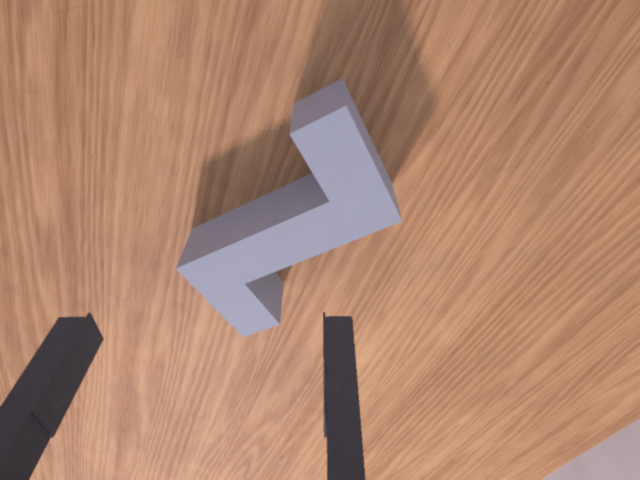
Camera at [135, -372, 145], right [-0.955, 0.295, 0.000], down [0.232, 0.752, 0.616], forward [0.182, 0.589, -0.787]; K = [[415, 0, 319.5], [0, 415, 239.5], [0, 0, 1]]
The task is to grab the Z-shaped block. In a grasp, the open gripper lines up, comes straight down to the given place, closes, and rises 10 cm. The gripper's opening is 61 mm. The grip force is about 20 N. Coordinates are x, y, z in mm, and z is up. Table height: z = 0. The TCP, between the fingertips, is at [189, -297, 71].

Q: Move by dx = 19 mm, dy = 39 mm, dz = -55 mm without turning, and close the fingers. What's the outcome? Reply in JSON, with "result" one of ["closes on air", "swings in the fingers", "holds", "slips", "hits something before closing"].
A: {"result": "holds"}

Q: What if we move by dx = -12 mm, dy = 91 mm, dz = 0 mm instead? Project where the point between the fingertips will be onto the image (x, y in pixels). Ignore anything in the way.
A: [342, 465]

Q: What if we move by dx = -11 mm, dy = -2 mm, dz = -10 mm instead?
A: [251, 286]
